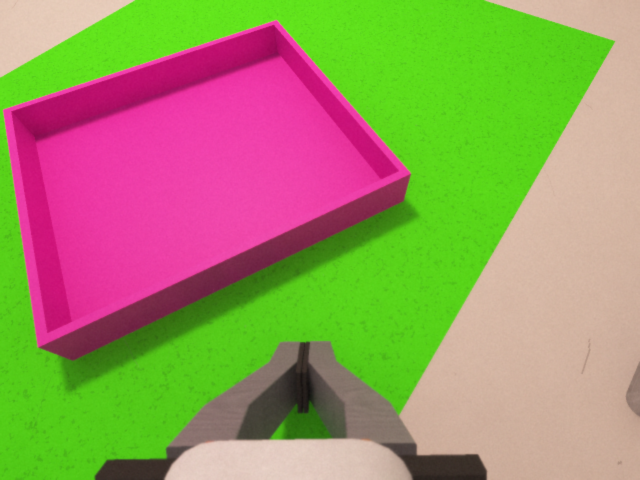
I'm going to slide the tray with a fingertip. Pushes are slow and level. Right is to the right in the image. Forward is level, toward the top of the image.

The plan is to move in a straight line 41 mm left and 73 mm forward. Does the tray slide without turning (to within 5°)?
Yes.
